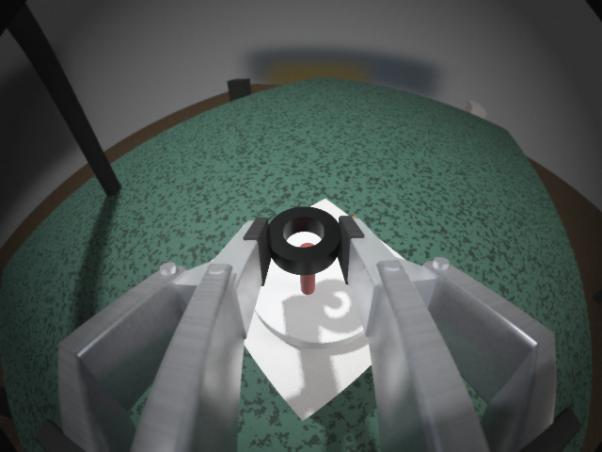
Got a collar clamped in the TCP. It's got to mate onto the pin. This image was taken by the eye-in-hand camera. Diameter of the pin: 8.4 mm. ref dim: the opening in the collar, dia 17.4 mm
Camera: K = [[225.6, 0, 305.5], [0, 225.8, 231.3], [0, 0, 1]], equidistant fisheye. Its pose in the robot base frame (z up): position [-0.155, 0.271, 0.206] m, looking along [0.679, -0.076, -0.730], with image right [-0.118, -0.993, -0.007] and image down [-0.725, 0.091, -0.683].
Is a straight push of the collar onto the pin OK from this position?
Yes. It's lined up and straight, so push it straight on.
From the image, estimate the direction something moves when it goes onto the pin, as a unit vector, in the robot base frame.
[0.00, 0.00, -1.00]
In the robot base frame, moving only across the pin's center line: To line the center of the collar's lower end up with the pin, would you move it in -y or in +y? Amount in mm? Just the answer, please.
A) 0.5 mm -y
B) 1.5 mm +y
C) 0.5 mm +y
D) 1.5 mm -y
D
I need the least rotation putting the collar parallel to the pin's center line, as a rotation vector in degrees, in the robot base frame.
[1, 0, 0]
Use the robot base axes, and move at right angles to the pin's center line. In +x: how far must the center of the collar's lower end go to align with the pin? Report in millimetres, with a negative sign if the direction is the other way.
-1.0
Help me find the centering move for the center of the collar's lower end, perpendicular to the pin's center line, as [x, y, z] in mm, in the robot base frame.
[-1.0, -1.5, 0.0]
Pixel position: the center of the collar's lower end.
(304, 246)
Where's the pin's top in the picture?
(307, 249)
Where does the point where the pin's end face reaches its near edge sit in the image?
(307, 257)
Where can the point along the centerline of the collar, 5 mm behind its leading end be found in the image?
(303, 238)
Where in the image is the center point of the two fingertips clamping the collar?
(303, 238)
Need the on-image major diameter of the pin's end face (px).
19 px
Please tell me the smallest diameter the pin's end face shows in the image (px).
14 px
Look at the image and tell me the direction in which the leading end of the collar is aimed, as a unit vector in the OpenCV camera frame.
[0.02, 0.68, 0.73]
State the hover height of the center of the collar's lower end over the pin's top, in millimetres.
1.6 mm
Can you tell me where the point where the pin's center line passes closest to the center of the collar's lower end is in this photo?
(307, 247)
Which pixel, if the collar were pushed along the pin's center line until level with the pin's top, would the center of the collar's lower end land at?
(304, 248)
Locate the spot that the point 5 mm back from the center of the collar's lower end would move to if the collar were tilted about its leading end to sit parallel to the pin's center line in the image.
(304, 238)
